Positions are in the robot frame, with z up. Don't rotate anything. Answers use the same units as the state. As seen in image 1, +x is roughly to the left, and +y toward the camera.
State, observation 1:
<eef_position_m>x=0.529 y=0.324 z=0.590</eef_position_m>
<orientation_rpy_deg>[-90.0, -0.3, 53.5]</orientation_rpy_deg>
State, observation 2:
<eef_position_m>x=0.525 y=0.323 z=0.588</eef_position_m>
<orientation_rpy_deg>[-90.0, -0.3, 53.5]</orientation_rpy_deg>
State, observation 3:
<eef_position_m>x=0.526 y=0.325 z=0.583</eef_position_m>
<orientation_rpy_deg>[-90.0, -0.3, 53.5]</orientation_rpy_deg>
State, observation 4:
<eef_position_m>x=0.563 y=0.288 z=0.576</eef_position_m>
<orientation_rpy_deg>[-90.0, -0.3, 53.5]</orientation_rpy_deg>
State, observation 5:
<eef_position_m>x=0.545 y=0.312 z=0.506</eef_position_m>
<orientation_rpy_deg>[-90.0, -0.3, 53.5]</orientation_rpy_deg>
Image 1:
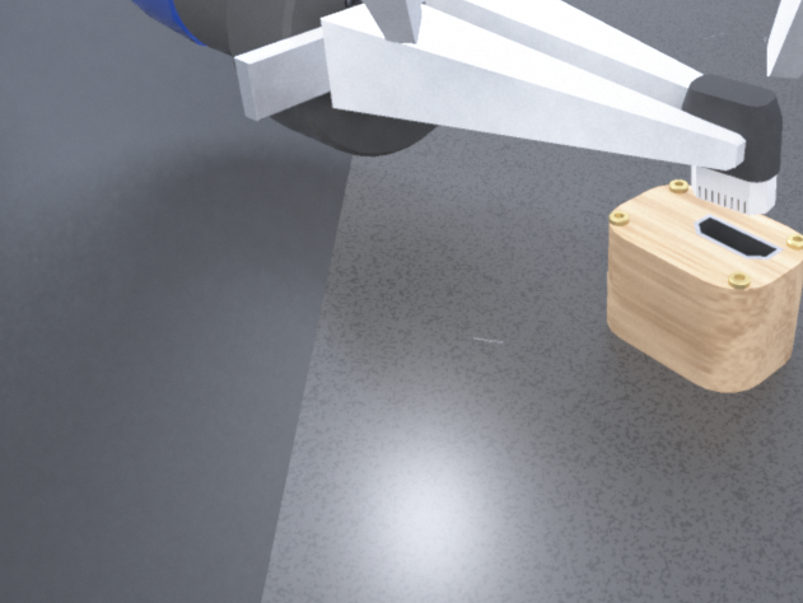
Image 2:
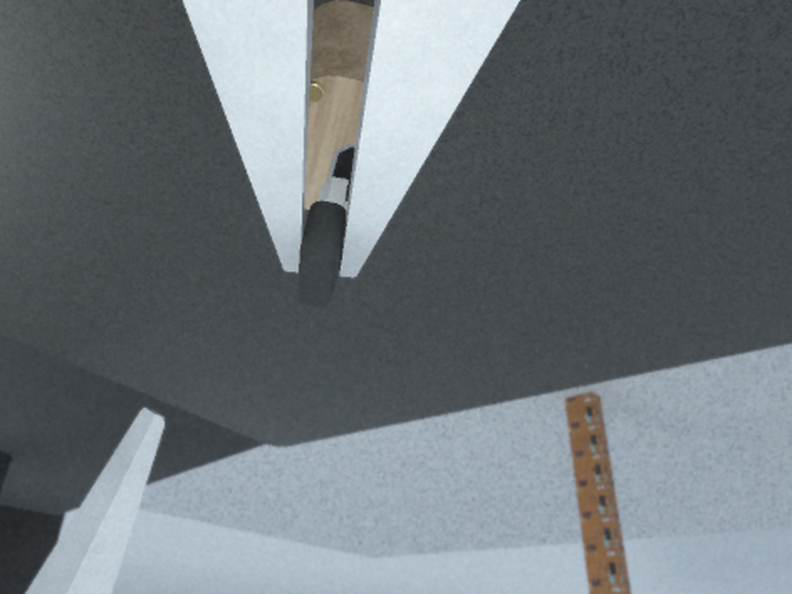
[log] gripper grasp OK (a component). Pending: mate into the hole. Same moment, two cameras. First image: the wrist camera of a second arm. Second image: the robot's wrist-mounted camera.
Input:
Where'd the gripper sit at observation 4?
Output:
x=0.563 y=0.288 z=0.576
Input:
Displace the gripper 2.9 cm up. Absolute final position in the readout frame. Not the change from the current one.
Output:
x=0.545 y=0.312 z=0.535
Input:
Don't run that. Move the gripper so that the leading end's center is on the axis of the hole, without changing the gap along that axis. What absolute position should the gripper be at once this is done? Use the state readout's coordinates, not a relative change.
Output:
x=0.543 y=0.310 z=0.506
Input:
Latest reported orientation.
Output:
[-90.0, -0.3, 53.5]
